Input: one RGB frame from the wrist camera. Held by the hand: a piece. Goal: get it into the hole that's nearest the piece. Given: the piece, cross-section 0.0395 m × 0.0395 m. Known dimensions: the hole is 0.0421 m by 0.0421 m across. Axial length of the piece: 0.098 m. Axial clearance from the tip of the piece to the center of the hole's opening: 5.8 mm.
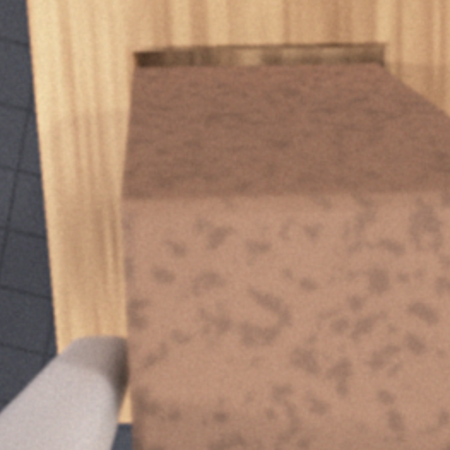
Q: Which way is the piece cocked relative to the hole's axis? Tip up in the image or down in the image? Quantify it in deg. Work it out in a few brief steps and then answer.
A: Tip at (258, 183)
50 mm back along its center line: (289, 265)
If it were straight, that would be at (237, 271)
The difference has a component of 5.6 px up in the image
At about 7.35 px/mm, that's 5.6 / 7.35 = 0.8 mm
Its back end leans asin(0.8 / 50) = 1° that way, so its tip points down in the image
Answer: 1° down
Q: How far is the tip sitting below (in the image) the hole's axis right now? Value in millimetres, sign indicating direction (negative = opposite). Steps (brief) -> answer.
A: Tip at (258, 183), hole at (262, 174)
Gap along the axis ≈ 5.8 mm
Pushed straight in, it lands at (260, 176)
Its miss has a component of 2.0 px down in the image
Scale that way ≈ 5.7 px/mm
Offset = 2.0 / 5.7 = 0.4 mm
Answer: 0.4
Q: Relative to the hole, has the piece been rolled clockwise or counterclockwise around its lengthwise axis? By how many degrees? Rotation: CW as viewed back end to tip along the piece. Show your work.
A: Across its tip, its midline runs from (146, 187) to (367, 180)
Matched to the hole, that would run from (146, 189) to (367, 178)
So it's rolled about 1° clockwise
Answer: 1° clockwise
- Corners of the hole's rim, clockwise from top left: (131, 52), (384, 48), (385, 288), (147, 292)
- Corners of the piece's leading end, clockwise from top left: (141, 74), (368, 70), (367, 285), (151, 294)
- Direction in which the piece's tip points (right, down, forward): [-0.13, -0.29, 0.95]
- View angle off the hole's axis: 13°
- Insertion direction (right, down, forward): [0.00, -0.31, 0.95]
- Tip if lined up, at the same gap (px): (260, 181)
